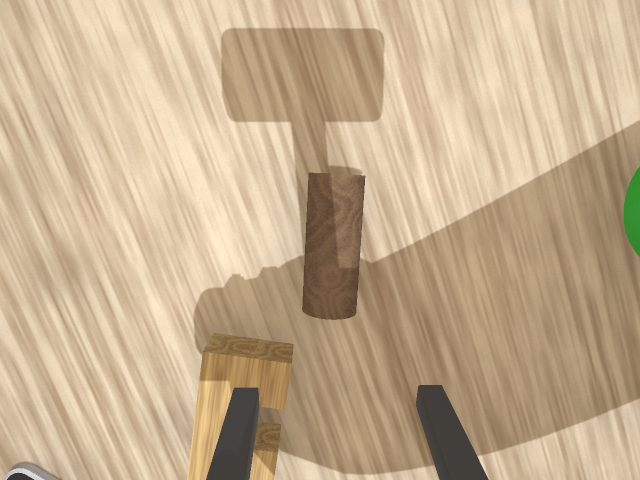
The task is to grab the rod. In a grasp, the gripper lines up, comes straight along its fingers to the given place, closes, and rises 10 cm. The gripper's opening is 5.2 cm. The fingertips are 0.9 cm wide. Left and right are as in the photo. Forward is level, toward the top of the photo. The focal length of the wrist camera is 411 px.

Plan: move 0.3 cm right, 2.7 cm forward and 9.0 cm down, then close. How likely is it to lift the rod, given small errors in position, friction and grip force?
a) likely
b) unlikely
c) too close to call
b

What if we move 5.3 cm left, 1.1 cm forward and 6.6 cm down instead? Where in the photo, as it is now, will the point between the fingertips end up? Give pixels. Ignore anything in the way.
(217, 305)

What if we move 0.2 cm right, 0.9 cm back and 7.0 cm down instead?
(331, 341)

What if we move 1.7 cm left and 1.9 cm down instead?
(289, 370)

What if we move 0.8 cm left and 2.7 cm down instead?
(312, 361)

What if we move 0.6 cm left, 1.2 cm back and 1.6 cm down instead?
(317, 404)

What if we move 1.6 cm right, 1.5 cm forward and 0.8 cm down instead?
(383, 344)
